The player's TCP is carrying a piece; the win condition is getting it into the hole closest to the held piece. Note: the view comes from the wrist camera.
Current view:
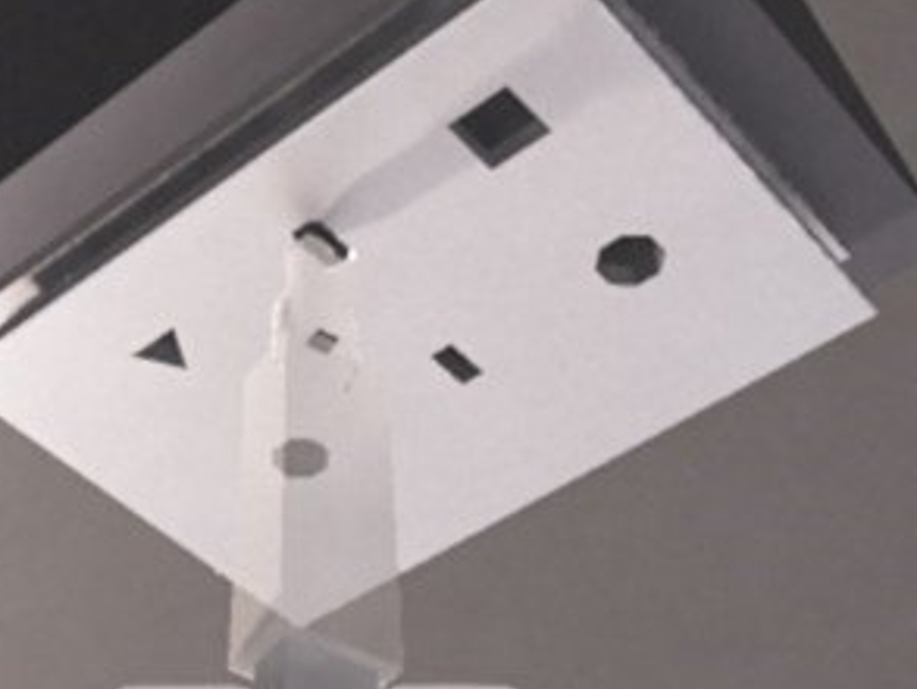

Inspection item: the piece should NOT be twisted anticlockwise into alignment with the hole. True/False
True
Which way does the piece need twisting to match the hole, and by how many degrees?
Clockwise, 17°
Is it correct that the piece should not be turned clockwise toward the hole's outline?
No
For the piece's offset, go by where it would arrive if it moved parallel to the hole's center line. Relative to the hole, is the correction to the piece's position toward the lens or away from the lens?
Away from the lens
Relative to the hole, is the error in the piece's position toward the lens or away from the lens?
Toward the lens
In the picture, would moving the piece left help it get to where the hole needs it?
No
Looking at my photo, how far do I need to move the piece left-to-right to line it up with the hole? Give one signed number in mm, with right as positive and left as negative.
+0.8 mm
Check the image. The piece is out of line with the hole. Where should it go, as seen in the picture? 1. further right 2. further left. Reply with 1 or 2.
1
